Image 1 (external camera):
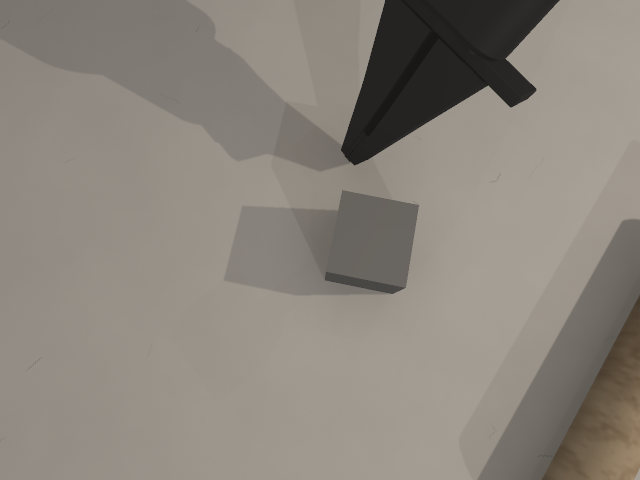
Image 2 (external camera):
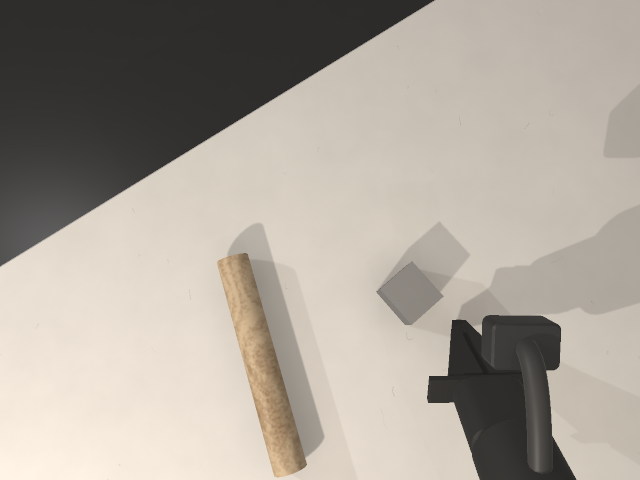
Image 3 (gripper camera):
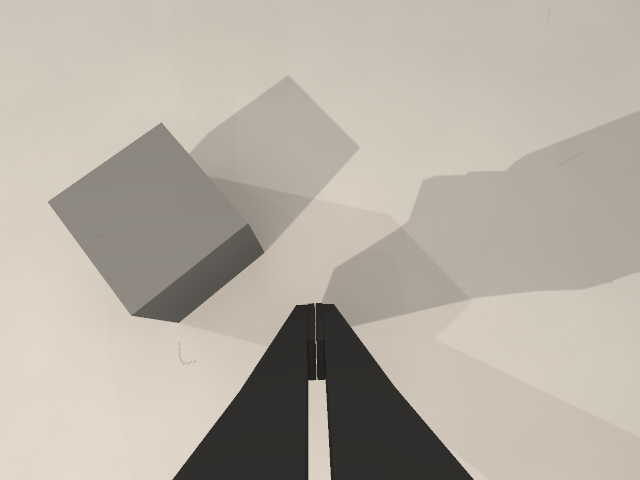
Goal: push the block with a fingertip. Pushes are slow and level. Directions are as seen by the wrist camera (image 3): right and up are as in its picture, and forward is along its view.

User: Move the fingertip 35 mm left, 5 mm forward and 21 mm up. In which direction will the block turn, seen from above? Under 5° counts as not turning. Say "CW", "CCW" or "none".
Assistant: none
